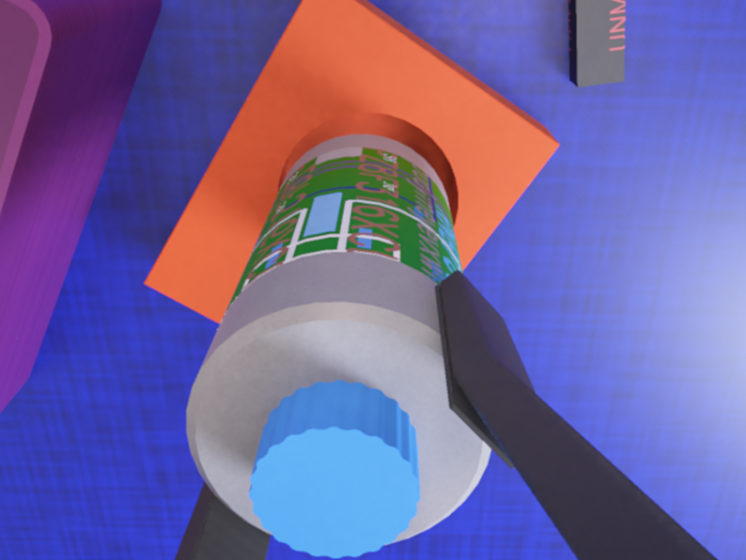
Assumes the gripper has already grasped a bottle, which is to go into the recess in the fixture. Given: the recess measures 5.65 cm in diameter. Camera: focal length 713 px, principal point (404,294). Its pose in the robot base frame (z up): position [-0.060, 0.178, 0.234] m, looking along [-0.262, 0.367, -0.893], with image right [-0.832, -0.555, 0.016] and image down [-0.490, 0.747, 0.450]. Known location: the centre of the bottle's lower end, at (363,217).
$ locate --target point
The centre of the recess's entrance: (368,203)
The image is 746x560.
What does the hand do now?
It's lined up and straight, so slide it straight in.

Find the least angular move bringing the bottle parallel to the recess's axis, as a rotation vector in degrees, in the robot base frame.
[0, 0, 0]

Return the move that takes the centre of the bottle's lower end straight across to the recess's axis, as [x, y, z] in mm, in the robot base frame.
[-0.7, -0.9, 0.0]

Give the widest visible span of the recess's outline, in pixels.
181

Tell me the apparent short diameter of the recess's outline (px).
171

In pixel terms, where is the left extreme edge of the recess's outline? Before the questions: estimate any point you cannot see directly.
(277,193)

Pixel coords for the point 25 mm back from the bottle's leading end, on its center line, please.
(359,251)

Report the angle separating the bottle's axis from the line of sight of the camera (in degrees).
21

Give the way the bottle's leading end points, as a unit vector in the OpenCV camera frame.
[-0.02, -0.45, 0.89]

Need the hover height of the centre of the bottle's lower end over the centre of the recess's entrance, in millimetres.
12

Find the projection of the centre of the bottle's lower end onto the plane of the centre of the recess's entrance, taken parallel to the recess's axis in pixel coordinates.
(364,204)
